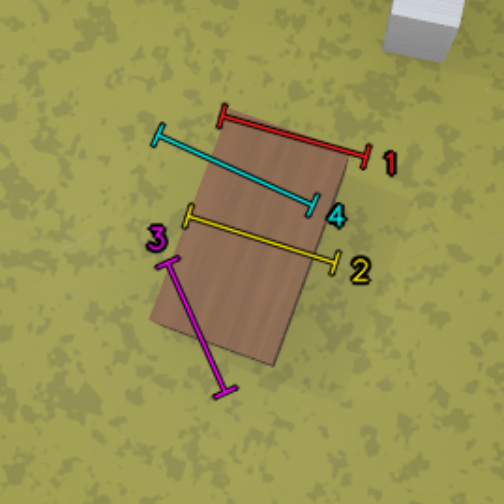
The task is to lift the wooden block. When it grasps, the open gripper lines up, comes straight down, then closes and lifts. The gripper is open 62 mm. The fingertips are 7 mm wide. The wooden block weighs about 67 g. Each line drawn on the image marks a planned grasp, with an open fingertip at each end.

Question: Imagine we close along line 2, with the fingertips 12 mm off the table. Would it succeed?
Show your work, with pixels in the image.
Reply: Open fingertips: (188, 216) and (335, 262)
Way in: clear.
The fingers overlap it by 13 mm from their tips.
Width at the pads: 49 mm
Once gripped, the pads press on it head-on.
Weight: about 67 g
Center of mass: (252, 242), 2 mm horizontally from the middle of where it's gripped
The pads can hold that.
Answer: Yes.
